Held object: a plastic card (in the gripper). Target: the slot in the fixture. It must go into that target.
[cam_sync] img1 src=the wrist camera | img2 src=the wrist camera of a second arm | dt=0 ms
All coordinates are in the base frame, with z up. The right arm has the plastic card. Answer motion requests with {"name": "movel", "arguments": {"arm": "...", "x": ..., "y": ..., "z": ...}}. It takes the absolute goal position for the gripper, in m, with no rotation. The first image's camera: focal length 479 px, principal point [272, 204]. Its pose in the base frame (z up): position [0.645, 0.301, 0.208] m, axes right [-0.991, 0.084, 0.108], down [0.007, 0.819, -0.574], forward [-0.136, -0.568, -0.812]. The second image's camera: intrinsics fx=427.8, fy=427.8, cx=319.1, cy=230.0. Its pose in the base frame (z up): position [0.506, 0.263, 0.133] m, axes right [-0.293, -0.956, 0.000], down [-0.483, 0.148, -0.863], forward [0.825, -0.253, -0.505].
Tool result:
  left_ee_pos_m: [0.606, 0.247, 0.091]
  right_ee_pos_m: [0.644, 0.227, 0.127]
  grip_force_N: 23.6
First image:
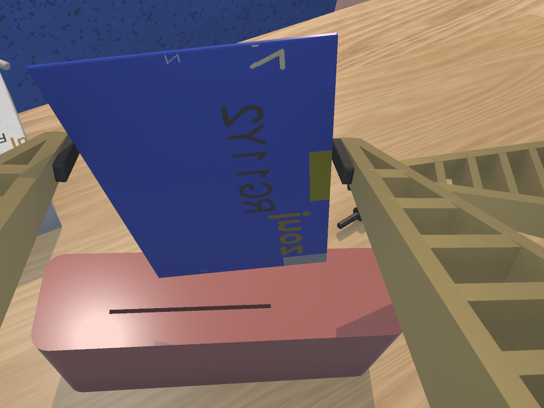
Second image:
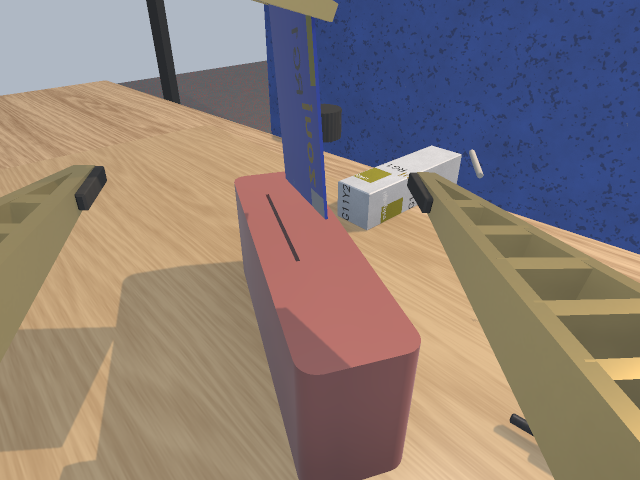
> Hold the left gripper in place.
{"name": "movel", "arguments": {"arm": "left", "x": 0.606, "y": 0.247, "z": 0.091}}
